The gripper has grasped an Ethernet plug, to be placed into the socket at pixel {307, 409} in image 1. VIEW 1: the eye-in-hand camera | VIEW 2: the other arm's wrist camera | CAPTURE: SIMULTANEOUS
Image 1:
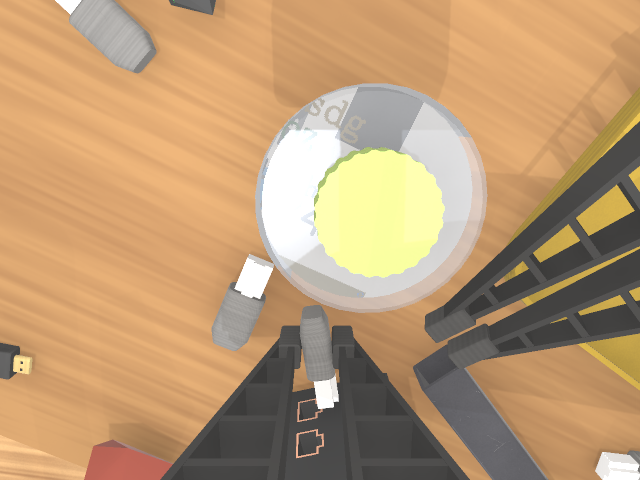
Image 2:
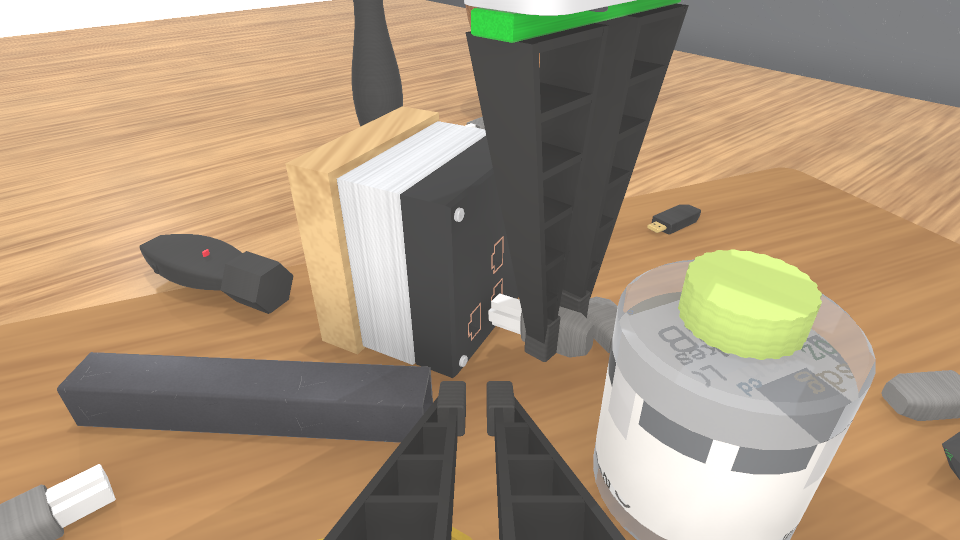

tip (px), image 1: (325, 399)
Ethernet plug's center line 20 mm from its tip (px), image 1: (319, 359)
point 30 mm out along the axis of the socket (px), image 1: (290, 348)
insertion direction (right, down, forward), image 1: [0.22, 0.94, 0.25]
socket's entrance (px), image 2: (497, 295)
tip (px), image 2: (495, 308)
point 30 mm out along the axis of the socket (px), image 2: (564, 315)
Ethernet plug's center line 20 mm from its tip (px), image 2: (538, 323)
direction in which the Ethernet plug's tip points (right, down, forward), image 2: [-0.84, -0.25, 0.48]
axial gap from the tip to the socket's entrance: 3 mm
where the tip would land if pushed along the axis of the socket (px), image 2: (488, 306)
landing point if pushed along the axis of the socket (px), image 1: (327, 405)

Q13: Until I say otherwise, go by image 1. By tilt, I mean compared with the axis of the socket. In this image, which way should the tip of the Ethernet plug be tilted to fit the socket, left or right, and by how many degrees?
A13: Right, 4 degrees

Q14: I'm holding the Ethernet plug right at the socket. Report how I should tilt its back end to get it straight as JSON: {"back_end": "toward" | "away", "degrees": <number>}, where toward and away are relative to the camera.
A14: {"back_end": "away", "degrees": 4}

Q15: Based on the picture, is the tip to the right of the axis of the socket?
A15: yes

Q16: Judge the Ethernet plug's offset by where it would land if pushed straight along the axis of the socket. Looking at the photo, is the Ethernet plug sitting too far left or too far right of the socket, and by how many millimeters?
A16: Too far right, 9 mm

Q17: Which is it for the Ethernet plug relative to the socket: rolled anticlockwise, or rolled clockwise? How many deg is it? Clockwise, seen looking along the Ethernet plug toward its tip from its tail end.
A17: 1 degree clockwise
